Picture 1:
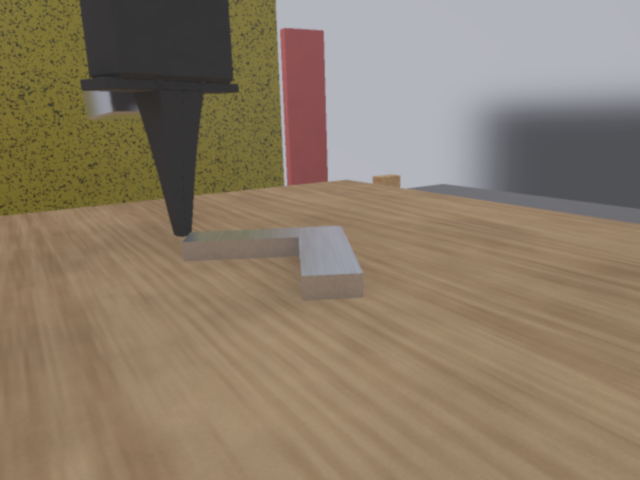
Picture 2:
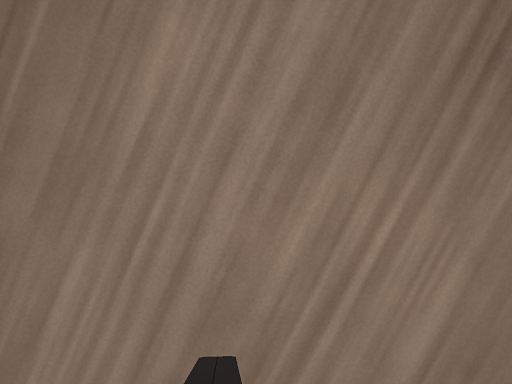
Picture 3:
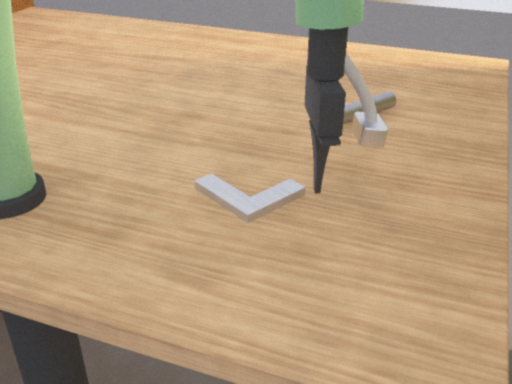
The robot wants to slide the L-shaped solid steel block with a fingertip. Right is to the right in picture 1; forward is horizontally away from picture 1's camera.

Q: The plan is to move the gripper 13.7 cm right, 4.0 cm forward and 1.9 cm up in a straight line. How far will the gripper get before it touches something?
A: All the way
